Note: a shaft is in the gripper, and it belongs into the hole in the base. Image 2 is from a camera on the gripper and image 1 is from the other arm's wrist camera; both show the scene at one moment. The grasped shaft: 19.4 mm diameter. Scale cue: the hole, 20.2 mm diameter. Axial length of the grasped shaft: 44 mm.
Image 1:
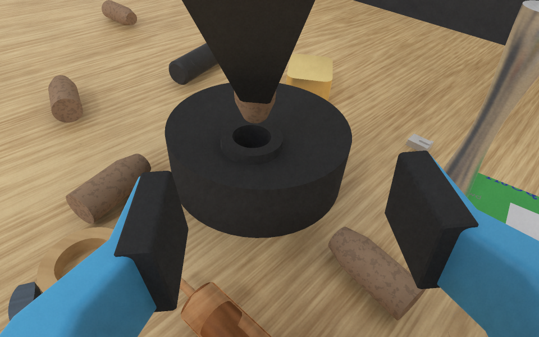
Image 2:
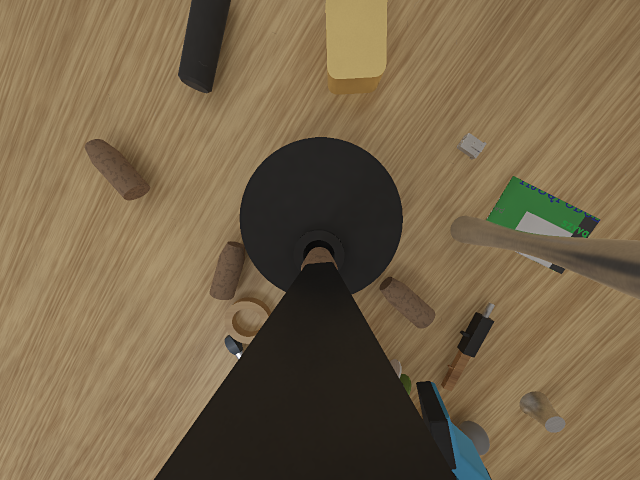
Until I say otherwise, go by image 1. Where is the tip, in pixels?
[255, 112]

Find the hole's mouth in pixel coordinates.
[251, 136]

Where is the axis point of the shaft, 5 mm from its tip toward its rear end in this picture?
[255, 106]

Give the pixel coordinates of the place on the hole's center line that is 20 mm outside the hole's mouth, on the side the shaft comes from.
[252, 102]

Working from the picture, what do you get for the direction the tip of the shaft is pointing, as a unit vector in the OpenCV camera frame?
[-0.03, 0.48, 0.88]

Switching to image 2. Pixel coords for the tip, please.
[319, 256]

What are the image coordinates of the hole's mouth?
[318, 255]

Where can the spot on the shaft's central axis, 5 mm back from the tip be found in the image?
[319, 262]

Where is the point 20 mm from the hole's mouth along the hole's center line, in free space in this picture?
[317, 264]

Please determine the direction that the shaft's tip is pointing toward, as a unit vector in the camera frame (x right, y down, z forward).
[0.00, -0.50, 0.86]

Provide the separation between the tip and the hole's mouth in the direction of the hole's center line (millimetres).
13.0 mm

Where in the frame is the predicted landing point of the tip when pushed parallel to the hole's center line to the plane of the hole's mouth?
[320, 251]

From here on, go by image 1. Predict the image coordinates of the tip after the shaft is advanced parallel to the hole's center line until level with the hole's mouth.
[254, 133]

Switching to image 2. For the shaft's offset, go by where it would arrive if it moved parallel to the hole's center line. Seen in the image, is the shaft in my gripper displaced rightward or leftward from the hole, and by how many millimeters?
Rightward, 0.9 mm

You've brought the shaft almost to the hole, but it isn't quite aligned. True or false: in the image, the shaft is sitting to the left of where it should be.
False

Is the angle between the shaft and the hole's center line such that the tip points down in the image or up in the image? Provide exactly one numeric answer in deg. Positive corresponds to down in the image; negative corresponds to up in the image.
-20

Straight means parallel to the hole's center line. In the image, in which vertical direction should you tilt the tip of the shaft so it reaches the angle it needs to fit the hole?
Down

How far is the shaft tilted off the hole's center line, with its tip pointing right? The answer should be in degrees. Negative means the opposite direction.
-2

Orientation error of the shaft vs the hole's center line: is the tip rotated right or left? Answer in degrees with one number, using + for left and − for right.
2

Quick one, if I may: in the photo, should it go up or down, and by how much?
Down, 2.5 mm

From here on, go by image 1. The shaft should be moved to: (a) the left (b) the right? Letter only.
a
